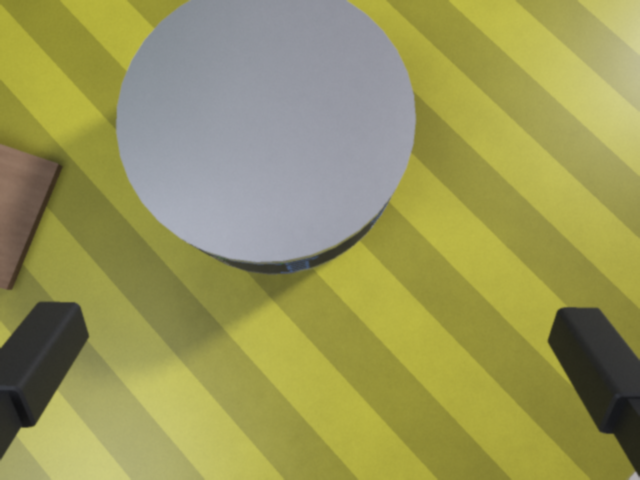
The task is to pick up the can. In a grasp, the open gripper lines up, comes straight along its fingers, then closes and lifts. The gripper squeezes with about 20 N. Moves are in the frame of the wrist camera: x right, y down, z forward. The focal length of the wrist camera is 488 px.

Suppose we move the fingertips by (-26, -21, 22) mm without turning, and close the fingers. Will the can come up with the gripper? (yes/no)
no
